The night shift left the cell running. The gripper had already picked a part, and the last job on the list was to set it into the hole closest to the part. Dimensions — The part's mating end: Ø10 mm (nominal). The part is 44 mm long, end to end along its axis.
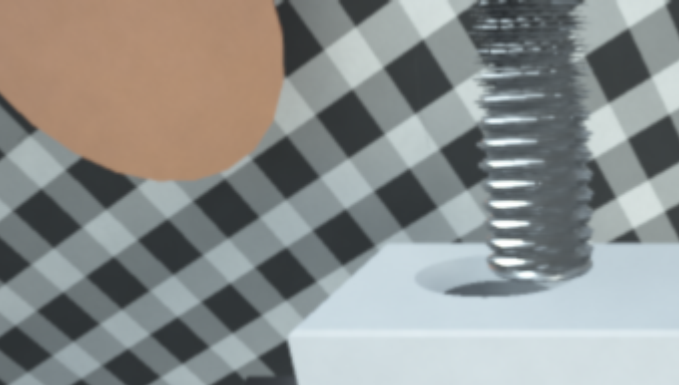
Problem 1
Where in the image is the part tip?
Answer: (540, 268)
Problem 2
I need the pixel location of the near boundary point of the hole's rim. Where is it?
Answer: (495, 290)
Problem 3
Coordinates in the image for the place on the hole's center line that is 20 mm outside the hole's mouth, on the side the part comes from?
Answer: (476, 13)
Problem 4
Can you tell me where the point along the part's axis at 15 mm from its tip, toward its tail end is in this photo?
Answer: (532, 83)
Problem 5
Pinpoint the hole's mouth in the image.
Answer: (496, 273)
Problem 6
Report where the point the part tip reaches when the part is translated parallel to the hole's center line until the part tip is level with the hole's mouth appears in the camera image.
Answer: (540, 270)
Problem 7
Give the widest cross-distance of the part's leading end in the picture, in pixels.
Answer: 104
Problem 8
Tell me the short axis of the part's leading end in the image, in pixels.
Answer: 29
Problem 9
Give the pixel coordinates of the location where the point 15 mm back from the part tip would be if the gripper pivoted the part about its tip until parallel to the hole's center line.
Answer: (532, 83)
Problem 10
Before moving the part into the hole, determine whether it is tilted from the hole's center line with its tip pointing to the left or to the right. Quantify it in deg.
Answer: 0°
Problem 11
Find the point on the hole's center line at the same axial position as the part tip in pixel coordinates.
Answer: (495, 271)
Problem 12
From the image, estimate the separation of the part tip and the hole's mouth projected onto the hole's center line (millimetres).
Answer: 0
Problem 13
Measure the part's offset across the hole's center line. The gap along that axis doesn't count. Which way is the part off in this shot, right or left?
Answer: It's off to the right.
